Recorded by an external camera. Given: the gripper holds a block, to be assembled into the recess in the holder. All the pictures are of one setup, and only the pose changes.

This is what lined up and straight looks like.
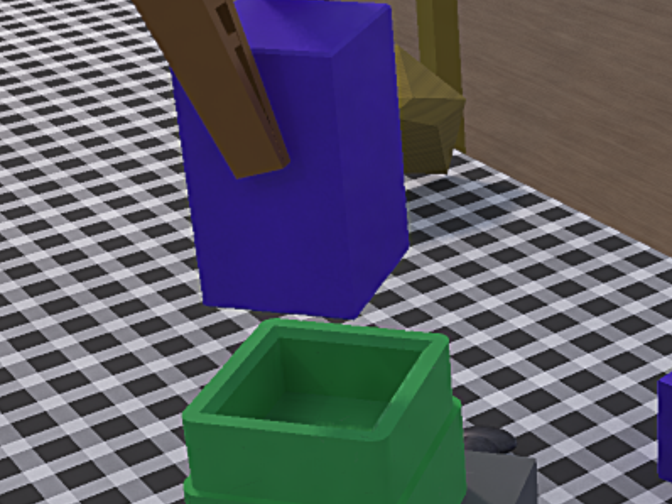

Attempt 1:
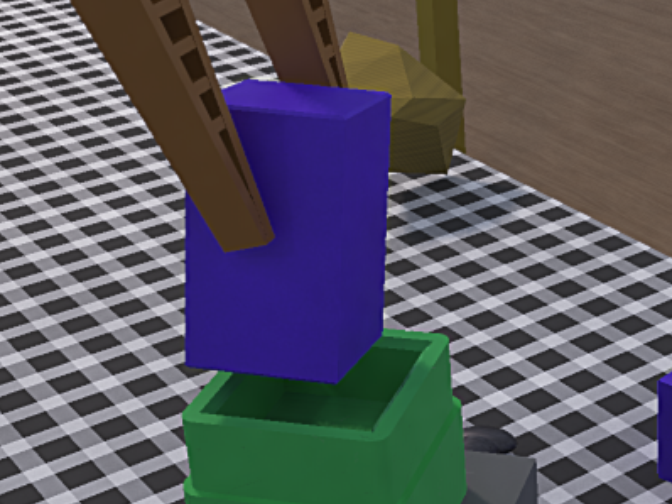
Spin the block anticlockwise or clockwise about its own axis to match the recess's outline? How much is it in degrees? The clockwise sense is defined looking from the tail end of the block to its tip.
Clockwise, 4°
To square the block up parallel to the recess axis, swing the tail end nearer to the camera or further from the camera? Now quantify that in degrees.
Nearer, 9°
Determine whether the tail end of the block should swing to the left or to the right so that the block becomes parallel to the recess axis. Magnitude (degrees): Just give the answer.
Left, 7°
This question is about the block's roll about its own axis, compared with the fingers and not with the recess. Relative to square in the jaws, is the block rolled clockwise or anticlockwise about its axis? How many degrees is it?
Anticlockwise, 10°
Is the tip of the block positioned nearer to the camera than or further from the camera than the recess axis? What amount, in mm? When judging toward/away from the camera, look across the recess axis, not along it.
Further, 3 mm
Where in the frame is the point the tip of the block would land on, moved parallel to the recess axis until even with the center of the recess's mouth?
(290, 373)

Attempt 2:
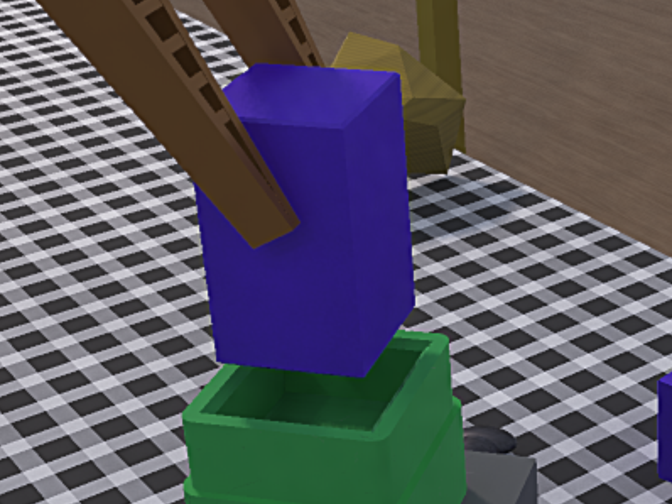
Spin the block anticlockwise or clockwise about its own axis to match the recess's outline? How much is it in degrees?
0°
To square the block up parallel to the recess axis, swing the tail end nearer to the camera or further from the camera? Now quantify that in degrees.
0°
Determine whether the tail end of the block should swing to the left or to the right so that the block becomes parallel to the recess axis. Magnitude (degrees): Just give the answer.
0°
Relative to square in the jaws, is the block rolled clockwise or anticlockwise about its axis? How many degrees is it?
0°
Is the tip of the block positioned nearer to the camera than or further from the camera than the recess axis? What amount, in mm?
Further, 5 mm
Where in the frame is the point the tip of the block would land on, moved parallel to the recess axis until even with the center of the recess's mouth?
(322, 365)

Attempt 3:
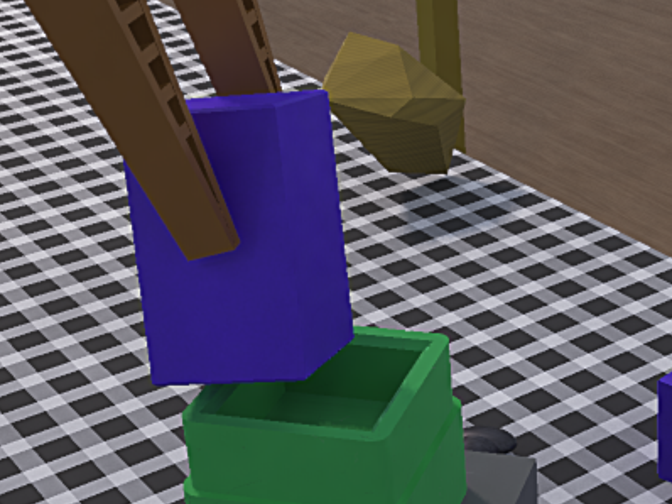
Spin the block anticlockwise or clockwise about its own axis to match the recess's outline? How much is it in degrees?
Clockwise, 5°
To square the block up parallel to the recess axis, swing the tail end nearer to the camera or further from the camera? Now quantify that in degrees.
Nearer, 16°
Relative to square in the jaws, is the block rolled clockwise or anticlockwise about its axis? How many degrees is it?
Anticlockwise, 1°
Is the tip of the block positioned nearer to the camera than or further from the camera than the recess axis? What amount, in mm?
Nearer, 1 mm
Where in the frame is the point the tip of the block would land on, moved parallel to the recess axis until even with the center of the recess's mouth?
(260, 385)
